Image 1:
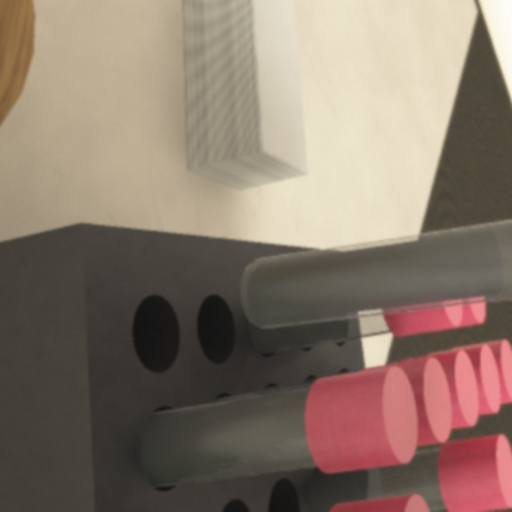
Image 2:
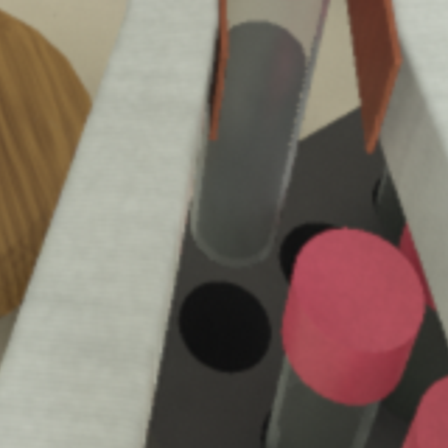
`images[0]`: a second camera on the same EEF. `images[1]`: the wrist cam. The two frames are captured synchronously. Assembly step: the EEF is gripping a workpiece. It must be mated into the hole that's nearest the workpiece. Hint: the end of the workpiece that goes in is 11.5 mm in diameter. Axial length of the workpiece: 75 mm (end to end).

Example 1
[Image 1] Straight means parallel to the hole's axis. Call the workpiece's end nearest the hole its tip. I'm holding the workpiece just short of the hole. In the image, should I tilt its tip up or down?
Down

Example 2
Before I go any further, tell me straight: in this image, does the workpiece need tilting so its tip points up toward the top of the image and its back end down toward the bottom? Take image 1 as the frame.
No

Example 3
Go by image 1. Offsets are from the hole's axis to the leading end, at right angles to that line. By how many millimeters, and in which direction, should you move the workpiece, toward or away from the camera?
2.4 mm toward the camera

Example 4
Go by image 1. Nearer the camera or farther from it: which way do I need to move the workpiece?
Nearer the camera.

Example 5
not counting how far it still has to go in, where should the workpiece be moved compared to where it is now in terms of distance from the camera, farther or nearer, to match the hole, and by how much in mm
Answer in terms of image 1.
nearer, 2.4 mm

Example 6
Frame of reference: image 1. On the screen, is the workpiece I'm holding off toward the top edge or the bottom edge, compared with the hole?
top

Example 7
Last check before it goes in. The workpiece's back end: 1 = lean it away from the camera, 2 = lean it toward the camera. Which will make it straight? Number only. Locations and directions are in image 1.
1
